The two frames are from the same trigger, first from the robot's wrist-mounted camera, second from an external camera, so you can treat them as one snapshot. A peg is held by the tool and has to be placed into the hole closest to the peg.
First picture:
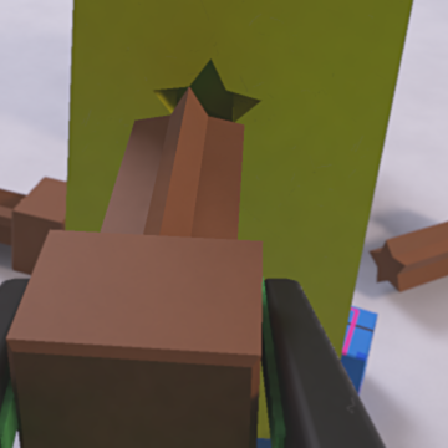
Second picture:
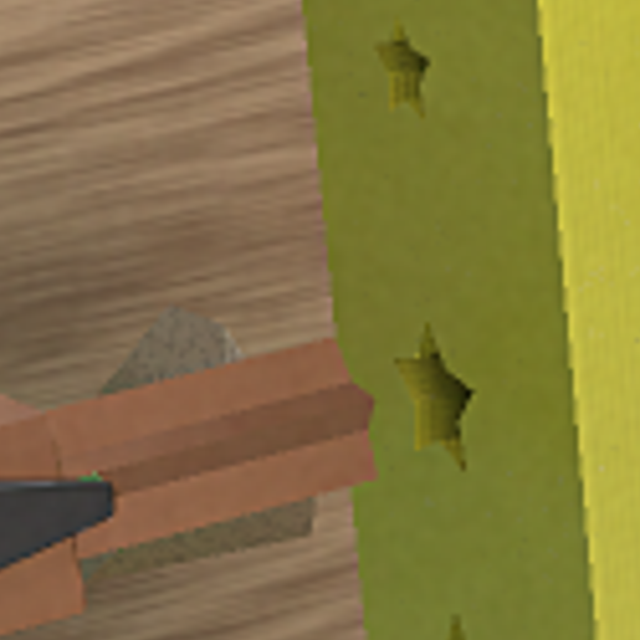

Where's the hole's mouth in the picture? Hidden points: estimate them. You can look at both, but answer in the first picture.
(205, 111)
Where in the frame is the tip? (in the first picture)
(189, 138)
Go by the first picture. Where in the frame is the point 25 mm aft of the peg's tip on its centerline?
(177, 206)
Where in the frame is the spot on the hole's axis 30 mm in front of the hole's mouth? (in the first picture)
(202, 179)
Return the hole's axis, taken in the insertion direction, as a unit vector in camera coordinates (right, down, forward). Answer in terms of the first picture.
[0.04, -0.39, 0.92]
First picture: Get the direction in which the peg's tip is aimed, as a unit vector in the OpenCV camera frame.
[0.09, -0.43, 0.90]
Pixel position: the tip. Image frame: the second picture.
(347, 410)
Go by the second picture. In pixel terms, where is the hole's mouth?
(434, 398)
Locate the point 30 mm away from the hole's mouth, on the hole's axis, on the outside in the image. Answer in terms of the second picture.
(266, 437)
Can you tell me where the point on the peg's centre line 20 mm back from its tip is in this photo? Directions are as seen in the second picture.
(232, 441)
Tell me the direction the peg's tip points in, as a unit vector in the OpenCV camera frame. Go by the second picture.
[0.94, -0.19, 0.27]
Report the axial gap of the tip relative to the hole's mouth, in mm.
13.9
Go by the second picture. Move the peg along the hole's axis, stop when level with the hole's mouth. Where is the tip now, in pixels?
(424, 392)
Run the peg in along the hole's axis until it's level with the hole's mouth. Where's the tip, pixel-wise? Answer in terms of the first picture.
(191, 109)
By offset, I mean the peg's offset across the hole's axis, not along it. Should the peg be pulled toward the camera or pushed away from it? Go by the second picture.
pulled
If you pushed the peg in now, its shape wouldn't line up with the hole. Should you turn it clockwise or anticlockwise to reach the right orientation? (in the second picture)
Turn it clockwise.
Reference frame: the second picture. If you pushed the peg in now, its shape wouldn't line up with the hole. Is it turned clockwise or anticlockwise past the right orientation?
It's turned anticlockwise past it.
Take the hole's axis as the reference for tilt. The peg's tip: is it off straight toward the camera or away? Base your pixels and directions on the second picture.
Toward, by 4°.
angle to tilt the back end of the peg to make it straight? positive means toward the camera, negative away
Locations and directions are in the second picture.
+4°
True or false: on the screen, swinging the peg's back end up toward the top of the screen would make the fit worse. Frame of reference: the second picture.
False
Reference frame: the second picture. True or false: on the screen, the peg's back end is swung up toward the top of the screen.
False
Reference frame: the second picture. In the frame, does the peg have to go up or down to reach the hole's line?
It has to go down in the frame.
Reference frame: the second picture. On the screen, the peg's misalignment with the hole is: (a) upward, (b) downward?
(a) upward
